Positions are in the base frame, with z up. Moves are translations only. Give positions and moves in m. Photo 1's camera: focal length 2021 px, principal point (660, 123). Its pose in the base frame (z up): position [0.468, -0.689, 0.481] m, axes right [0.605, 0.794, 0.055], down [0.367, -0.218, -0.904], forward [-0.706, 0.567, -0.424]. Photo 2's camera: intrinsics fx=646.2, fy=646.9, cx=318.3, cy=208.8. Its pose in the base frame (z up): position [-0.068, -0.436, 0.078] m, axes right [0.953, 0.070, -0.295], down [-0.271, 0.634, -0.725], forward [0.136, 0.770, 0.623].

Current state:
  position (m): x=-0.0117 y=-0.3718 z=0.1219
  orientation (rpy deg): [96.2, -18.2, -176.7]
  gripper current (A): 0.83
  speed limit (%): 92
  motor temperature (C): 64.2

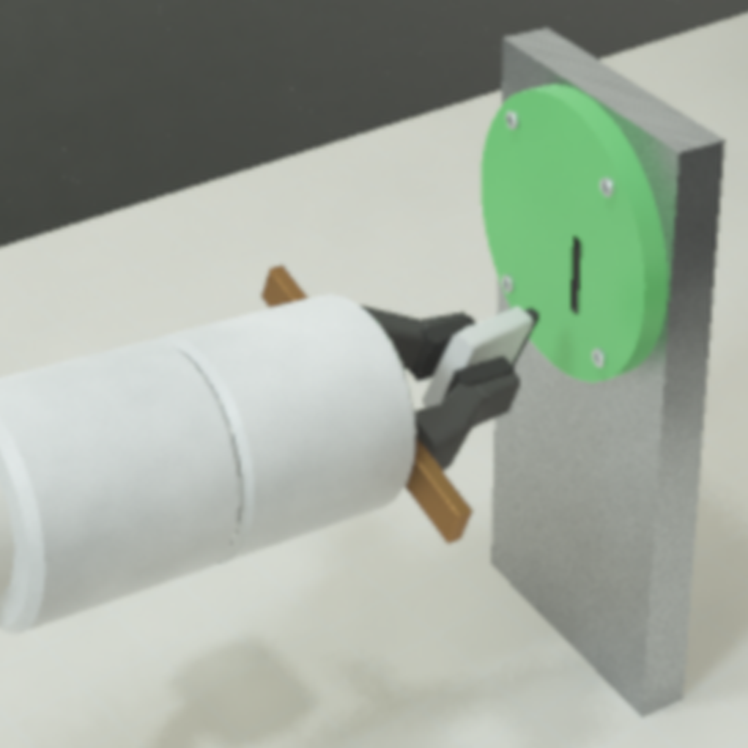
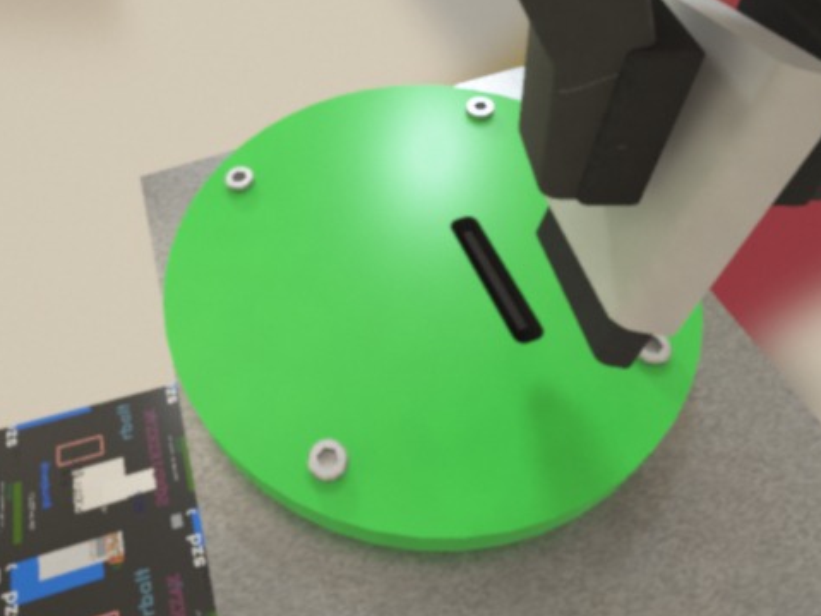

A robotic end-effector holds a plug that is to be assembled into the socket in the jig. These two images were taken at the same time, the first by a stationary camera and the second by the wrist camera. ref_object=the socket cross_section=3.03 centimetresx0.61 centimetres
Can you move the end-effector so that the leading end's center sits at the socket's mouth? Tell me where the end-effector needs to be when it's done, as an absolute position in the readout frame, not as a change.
x=-0.0119 y=-0.3488 z=0.1413
